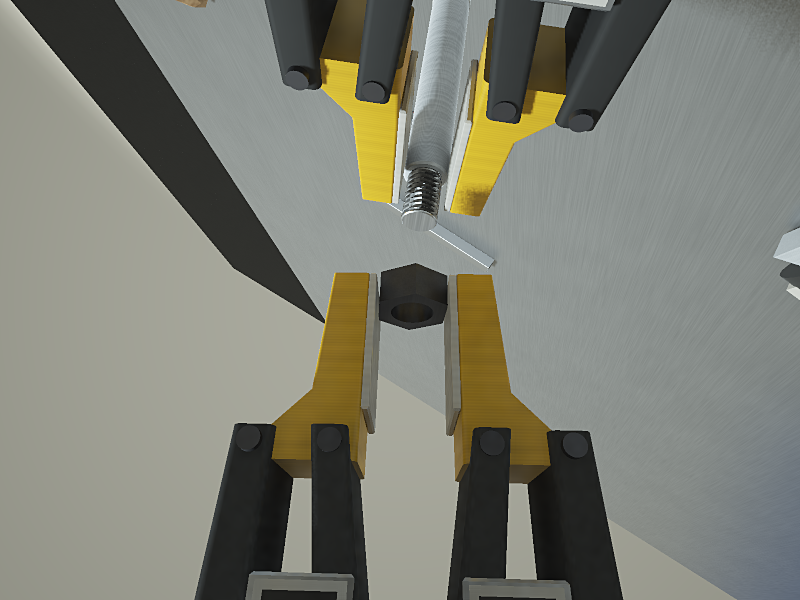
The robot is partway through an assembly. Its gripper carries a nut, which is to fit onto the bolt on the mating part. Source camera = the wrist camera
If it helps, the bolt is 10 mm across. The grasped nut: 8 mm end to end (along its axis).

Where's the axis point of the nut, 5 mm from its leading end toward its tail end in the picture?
[412, 300]
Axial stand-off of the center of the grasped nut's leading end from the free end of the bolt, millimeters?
19.3 mm
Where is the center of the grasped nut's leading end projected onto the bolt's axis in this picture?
[409, 285]
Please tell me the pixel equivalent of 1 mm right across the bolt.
3.7
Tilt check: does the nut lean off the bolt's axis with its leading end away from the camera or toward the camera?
away
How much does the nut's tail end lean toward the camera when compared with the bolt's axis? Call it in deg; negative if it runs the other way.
5
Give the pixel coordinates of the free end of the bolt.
[418, 222]
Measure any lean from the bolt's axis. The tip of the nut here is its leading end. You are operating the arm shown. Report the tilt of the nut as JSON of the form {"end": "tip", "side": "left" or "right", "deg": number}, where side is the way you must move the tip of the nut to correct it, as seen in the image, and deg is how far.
{"end": "tip", "side": "right", "deg": 6}
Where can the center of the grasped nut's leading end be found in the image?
[412, 282]
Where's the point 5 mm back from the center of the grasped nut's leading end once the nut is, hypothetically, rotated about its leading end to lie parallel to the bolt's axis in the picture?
[410, 301]
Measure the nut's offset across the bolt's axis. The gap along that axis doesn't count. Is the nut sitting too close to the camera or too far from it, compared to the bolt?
Too close
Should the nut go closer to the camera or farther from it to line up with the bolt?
Farther
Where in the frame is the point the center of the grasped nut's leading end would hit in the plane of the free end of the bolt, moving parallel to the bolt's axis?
[422, 218]
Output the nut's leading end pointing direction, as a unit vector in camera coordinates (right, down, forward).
[0.03, -0.87, 0.50]
